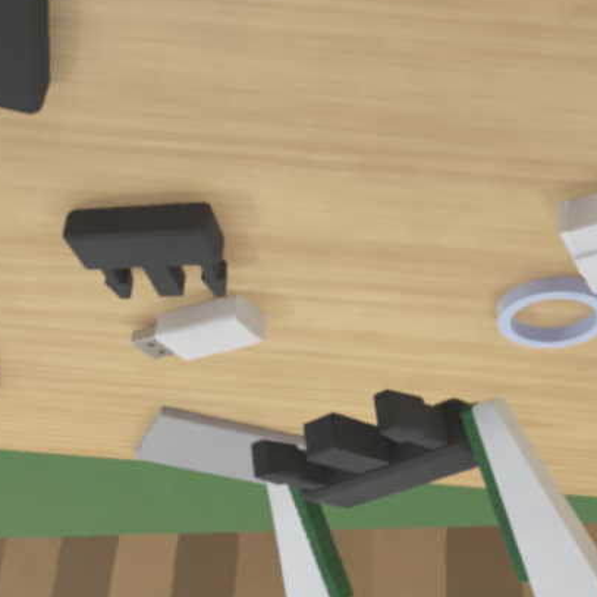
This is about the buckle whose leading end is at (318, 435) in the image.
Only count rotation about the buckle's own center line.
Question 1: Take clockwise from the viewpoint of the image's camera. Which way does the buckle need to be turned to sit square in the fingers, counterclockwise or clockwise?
Clockwise
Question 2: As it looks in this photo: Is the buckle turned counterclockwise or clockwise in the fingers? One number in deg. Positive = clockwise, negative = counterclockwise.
-5
